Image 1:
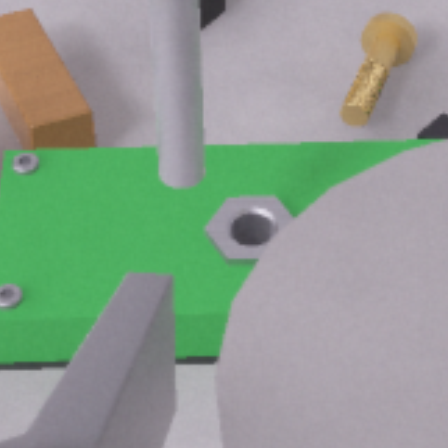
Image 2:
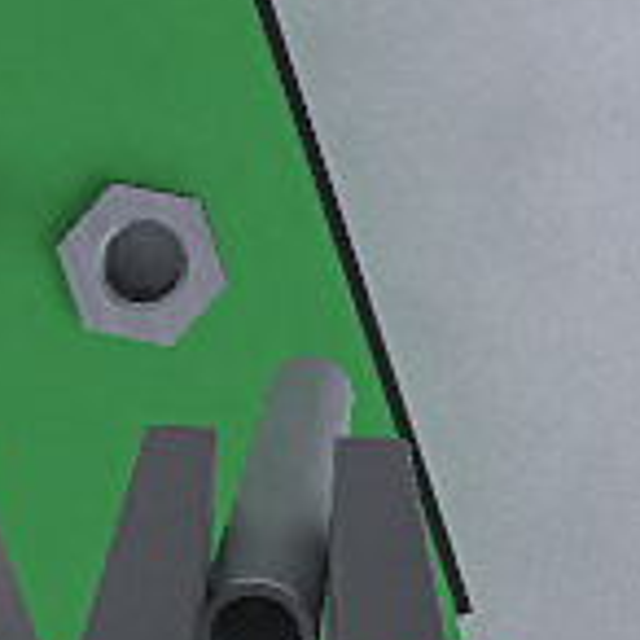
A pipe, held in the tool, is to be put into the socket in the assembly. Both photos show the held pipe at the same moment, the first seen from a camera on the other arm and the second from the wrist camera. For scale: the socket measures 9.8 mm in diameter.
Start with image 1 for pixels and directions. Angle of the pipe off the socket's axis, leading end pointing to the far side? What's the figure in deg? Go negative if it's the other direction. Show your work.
If it were straight, the pipe would be seen about 44° from end-on
It's seen about 47° from end-on
Its tail end leans 47 - 44 = 3° to the far side, so its leading end points to the near side
=> -3

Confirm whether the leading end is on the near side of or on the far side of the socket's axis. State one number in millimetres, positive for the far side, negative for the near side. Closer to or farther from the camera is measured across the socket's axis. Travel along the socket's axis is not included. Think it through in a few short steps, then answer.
Leading end at (182, 172), socket at (252, 226)
Gap along the axis ≈ 35.3 mm
Pushed straight in, it lands at (191, 287)
Its miss has a component of 57.0 px to the near side
Scale that way ≈ 3.5 px/mm
Offset = 57.0 / 3.5 = 16.3 mm
=> -16.3

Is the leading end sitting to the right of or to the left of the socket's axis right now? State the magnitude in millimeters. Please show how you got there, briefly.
Leading end at (182, 172), socket at (252, 226)
Gap along the axis ≈ 35.3 mm
Pushed straight in, it lands at (191, 287)
Its miss has a component of 64.0 px left
Scale that way ≈ 4.61 px/mm
Offset = 64.0 / 4.61 = 13.9 mm
=> 13.9 mm left
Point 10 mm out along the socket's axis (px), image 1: (251, 196)
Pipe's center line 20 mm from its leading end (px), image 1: (178, 93)
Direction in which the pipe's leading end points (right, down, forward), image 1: [-0.02, 0.74, 0.67]
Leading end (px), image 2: (309, 396)
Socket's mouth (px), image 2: (141, 265)
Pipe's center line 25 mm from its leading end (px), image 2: (294, 461)
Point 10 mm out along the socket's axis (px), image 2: (135, 281)
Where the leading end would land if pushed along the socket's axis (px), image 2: (308, 325)
